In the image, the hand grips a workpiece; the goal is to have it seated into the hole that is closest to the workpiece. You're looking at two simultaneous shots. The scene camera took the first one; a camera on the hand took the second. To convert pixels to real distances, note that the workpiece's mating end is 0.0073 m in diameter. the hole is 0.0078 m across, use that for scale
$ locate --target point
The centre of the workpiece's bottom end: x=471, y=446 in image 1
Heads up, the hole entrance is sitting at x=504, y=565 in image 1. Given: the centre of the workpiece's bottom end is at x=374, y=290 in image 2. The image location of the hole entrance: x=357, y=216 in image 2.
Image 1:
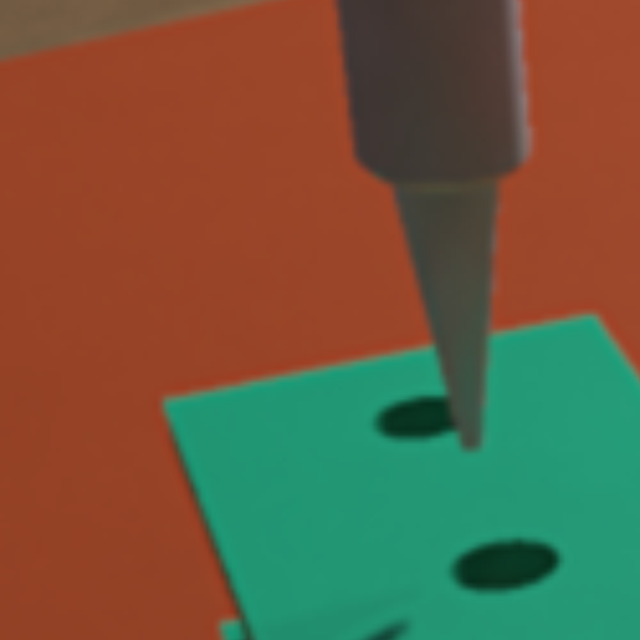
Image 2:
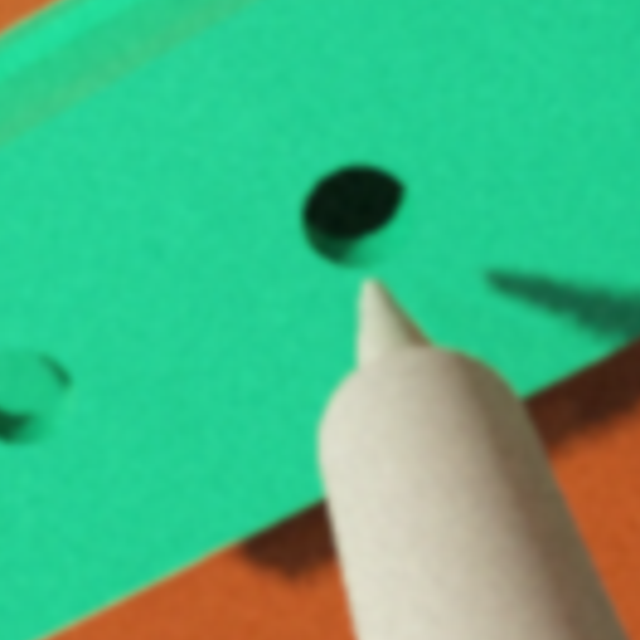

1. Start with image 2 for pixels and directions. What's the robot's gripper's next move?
Swing the workpiece's rear end 5° further from the camera, pivoting on its tip. Move the workpiece 1 mm nearer to the camera. Then slide it straight in.
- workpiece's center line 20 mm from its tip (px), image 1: x=444, y=170
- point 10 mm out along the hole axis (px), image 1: x=480, y=437
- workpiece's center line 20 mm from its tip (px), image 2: x=421, y=433
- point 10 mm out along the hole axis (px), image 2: x=376, y=284
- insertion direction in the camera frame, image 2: [0.04, -0.33, 0.94]
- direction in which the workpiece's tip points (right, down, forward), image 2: [0.05, -0.25, 0.97]
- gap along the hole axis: 9 mm
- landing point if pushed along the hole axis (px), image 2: x=356, y=226
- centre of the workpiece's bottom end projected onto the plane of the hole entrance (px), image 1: x=494, y=564
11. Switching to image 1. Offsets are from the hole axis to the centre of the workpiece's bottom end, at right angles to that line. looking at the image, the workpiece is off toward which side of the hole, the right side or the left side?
the left side
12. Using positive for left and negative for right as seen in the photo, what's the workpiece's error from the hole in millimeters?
+1 mm
